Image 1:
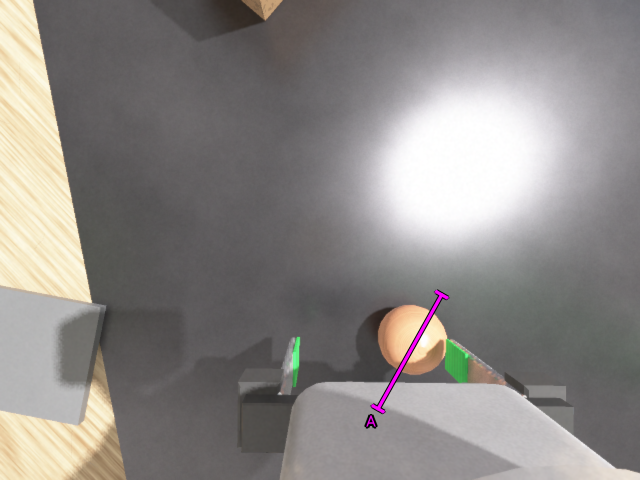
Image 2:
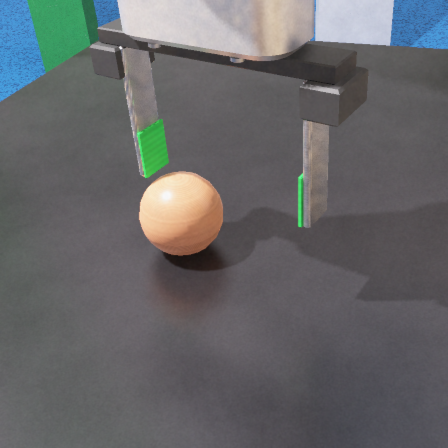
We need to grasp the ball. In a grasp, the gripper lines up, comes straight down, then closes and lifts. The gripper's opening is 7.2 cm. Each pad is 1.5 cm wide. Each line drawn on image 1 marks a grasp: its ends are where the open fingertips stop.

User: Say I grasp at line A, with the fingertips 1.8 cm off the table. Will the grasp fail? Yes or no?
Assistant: No
